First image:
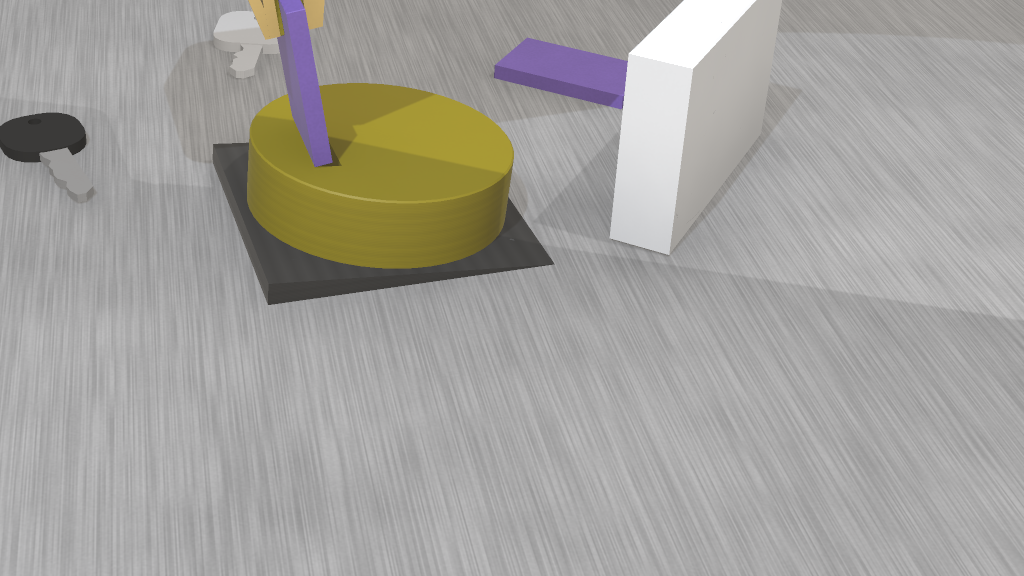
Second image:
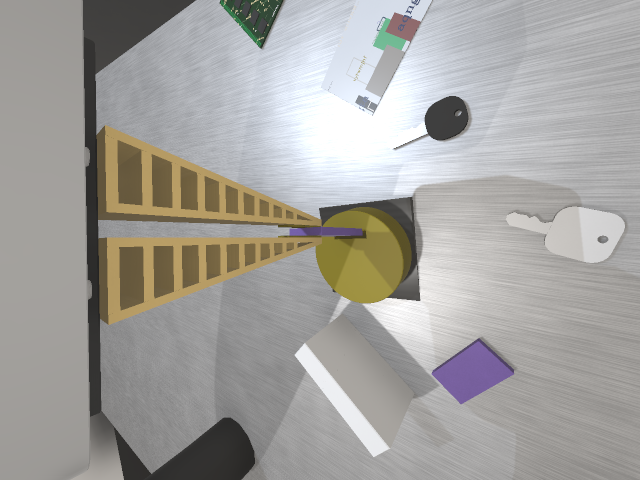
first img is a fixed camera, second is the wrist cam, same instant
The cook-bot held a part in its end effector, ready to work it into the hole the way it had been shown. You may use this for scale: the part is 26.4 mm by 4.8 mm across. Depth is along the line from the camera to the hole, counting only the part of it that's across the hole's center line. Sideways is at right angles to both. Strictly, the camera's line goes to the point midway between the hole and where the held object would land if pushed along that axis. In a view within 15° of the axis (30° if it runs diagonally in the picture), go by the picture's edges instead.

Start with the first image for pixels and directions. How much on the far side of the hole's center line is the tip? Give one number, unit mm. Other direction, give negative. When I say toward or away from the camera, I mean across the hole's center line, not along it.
-2
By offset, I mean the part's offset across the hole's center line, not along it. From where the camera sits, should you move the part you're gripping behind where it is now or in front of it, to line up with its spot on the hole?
Behind
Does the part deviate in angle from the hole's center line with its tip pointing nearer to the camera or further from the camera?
Further
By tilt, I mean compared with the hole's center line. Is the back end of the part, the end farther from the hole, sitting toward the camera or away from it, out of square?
Toward the camera
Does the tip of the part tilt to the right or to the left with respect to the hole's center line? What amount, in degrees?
Right, 12°
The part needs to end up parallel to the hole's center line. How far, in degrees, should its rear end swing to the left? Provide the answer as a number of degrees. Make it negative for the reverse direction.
-12
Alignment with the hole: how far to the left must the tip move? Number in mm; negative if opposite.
-2
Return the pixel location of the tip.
(312, 139)
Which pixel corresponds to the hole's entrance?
(319, 143)
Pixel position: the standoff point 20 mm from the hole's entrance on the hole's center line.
(324, 75)
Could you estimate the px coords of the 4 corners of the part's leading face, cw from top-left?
(292, 116), (309, 112), (332, 163), (314, 167)
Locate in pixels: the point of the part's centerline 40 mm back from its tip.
(287, 8)
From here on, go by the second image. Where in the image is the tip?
(346, 232)
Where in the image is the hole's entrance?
(349, 235)
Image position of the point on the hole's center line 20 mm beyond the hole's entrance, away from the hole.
(335, 241)
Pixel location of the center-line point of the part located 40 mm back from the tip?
(310, 231)
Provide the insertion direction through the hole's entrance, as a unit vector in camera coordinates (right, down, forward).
[0.56, -0.25, 0.79]
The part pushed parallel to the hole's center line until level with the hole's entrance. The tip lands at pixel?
(347, 232)
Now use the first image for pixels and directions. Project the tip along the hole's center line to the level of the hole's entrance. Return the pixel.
(311, 144)
